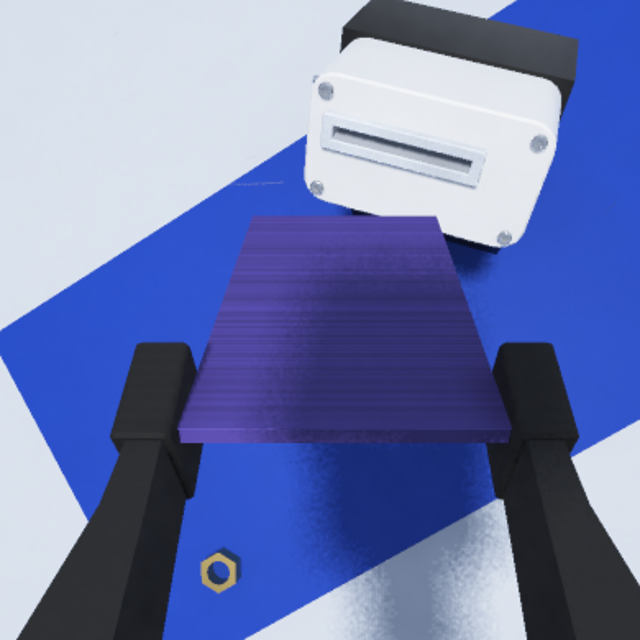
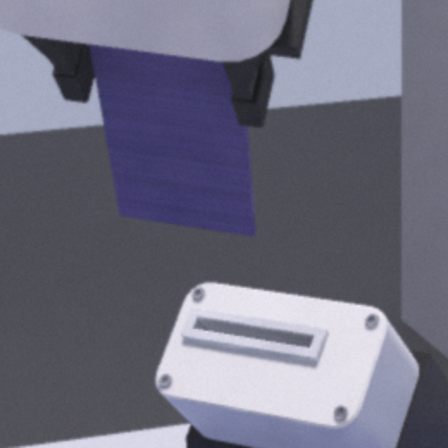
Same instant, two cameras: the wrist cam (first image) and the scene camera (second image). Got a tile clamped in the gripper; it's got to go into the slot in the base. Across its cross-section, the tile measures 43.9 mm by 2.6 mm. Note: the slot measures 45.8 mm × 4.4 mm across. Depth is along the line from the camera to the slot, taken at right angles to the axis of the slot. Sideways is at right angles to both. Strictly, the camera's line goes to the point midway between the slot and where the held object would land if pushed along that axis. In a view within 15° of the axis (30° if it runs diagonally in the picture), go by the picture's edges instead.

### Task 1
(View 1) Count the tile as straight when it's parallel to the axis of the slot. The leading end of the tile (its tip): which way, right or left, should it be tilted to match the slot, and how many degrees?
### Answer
Right, 11°

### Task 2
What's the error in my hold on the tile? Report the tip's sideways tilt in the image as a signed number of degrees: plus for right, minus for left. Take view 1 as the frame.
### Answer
-11°

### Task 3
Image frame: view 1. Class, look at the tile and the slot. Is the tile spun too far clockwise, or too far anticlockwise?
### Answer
anticlockwise

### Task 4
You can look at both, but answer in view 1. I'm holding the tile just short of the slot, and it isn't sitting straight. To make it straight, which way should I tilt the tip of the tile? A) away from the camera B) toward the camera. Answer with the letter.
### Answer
B

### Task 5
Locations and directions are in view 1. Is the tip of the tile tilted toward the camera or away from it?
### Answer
away

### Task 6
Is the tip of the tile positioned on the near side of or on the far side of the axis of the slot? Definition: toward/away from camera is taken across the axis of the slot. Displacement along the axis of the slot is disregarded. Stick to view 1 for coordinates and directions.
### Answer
Near side

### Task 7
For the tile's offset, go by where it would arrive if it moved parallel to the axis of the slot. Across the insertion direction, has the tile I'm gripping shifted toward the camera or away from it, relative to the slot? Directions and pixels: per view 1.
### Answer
It has shifted toward the camera.
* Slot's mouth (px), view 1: (399, 150)
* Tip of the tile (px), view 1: (344, 220)
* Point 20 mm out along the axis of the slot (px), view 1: (384, 179)
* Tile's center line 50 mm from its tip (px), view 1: (344, 326)
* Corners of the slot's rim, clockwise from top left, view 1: (332, 126), (472, 161), (468, 174), (331, 139)
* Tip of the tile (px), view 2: (187, 223)
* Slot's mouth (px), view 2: (251, 331)
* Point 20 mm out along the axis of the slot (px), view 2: (229, 305)
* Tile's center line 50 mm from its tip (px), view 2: (173, 118)
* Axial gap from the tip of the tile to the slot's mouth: 59.7 mm
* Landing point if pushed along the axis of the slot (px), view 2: (256, 308)
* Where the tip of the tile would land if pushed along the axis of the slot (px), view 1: (401, 122)
